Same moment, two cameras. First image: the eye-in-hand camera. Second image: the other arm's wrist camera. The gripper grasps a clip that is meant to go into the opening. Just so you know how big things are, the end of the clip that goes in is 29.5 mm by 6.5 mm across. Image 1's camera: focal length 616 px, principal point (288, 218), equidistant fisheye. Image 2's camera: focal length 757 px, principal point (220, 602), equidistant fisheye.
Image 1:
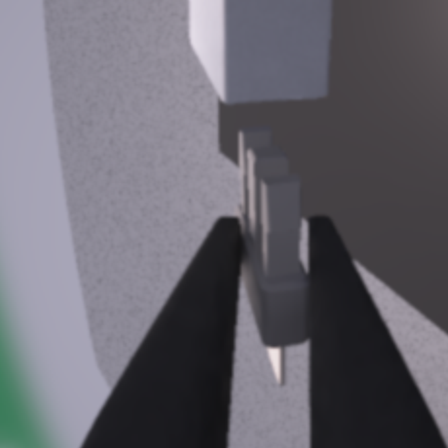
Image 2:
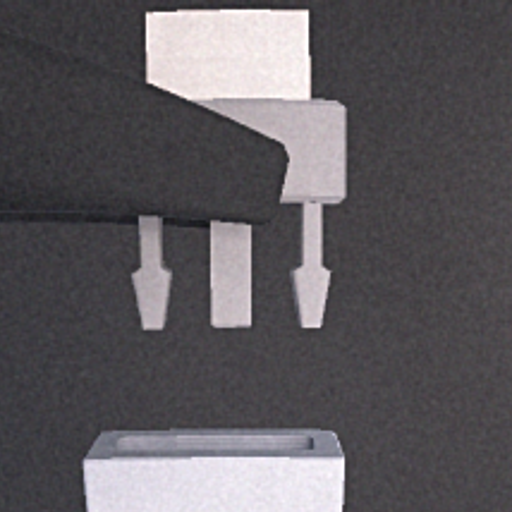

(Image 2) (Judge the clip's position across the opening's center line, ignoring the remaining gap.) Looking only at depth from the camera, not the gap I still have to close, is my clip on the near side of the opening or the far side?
It's on the far side.

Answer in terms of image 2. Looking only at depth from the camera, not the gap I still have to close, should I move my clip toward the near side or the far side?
Toward the near side.

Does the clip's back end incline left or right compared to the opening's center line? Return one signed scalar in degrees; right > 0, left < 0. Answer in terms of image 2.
0

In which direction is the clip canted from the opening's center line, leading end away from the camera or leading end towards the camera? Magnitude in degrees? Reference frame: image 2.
1 deg towards

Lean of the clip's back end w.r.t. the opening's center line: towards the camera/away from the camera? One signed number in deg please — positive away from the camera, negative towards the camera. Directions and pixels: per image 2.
1

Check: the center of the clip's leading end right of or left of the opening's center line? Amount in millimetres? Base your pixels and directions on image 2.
3 mm right

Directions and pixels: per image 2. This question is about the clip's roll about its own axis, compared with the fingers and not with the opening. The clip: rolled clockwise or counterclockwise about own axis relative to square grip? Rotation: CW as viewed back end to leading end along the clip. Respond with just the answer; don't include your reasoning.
clockwise
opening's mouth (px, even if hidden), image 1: (249, 65)
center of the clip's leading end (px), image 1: (267, 152)
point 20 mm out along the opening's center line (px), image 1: (249, 171)
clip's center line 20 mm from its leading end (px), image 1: (268, 242)
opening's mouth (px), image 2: (214, 442)
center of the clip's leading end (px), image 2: (231, 325)
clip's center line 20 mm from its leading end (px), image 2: (230, 195)
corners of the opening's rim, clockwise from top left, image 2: (120, 437), (312, 436), (316, 450), (111, 451)
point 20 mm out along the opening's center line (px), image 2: (212, 314)
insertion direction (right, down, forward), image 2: [0.02, 0.88, 0.48]
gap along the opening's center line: 18 mm
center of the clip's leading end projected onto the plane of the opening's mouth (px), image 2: (233, 435)
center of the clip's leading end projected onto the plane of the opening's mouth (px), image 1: (268, 60)

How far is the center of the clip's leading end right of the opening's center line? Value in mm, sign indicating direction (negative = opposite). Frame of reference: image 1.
3

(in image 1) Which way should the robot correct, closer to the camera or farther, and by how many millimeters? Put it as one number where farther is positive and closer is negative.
-4 mm

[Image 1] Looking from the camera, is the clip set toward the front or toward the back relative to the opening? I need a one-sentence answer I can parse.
It is set toward the back.
